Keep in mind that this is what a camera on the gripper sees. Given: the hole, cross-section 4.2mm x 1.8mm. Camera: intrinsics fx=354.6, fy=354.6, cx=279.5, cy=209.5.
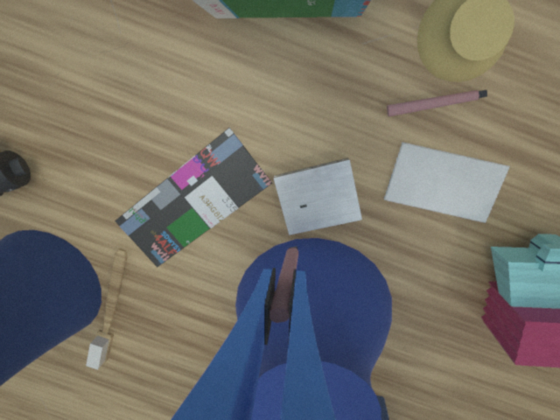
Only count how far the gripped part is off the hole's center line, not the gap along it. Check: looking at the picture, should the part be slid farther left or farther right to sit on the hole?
Farther right
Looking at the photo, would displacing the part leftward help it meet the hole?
No
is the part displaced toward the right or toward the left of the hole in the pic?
toward the left
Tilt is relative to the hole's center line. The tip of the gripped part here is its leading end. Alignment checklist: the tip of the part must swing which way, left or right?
left
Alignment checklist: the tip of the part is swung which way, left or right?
right
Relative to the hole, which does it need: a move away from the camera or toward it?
toward
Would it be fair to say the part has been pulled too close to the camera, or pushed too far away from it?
pushed
